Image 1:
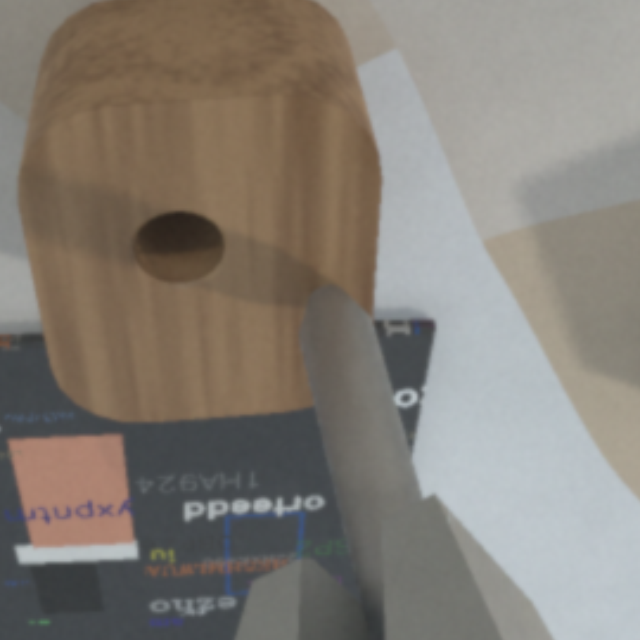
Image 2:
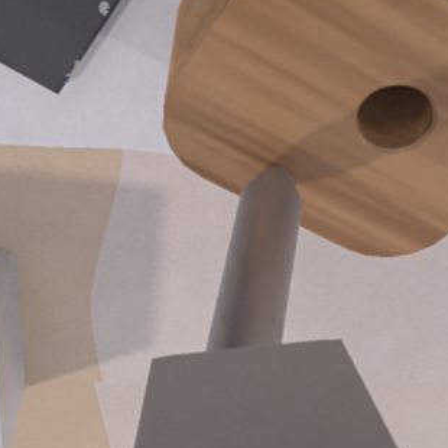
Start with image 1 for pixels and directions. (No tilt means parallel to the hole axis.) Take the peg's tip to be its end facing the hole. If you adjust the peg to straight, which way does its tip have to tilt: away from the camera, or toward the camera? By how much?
Away from the camera, 6 degrees
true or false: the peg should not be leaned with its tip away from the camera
false
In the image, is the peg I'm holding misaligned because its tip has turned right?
No
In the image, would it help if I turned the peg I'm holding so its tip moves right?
Yes
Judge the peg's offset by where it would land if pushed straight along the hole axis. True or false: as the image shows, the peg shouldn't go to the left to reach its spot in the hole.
False
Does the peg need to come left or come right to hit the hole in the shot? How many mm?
Left, 13 mm
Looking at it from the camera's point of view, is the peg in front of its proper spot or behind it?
behind
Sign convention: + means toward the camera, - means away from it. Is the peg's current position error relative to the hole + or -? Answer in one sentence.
The error is -.
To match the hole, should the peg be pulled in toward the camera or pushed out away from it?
Pulled in
